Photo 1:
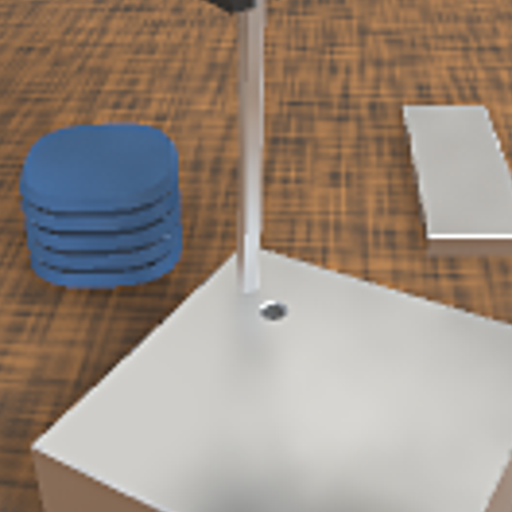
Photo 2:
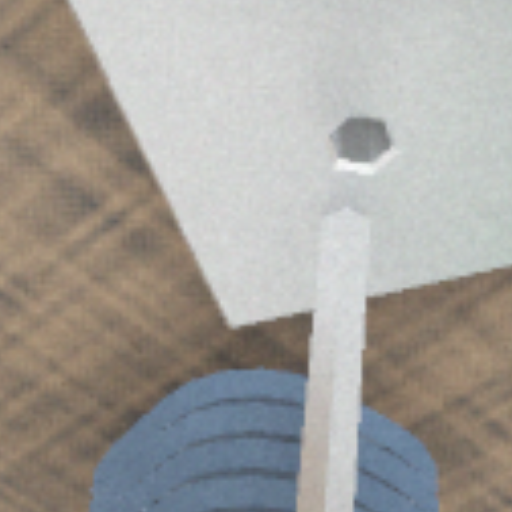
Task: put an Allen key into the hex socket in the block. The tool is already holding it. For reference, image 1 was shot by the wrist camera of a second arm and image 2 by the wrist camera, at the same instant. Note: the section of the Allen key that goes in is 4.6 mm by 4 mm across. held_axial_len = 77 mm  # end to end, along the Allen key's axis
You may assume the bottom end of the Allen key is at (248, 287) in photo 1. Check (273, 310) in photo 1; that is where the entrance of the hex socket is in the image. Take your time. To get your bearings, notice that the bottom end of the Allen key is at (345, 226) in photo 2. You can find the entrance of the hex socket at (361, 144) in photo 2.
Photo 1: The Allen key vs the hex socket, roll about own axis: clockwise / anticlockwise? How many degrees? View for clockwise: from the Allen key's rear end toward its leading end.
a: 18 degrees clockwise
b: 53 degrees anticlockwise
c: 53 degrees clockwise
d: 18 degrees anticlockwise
a
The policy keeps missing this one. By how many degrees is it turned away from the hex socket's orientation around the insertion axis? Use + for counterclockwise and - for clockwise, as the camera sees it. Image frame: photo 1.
-18°
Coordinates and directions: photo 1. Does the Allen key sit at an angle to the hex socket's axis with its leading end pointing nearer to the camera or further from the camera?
nearer
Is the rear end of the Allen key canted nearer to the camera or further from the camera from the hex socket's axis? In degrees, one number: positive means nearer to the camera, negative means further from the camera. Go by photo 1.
-3
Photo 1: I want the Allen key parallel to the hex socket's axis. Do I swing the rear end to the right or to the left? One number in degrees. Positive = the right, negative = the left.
-1
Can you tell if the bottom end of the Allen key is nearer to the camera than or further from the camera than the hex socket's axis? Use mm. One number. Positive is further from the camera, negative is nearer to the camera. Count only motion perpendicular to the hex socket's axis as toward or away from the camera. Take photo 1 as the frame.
7.0
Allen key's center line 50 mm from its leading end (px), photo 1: (251, 48)
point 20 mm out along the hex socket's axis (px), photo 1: (274, 223)
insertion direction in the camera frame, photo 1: [0.05, 0.89, 0.45]
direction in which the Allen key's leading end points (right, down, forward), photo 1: [0.02, 0.91, 0.41]
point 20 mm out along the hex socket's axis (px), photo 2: (364, 314)
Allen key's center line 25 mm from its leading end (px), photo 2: (329, 451)
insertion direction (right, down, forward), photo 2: [0.02, -0.71, 0.70]
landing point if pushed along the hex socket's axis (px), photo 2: (345, 224)
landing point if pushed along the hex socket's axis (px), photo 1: (248, 288)
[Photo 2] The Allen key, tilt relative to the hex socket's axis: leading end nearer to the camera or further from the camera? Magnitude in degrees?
nearer, 1 degree
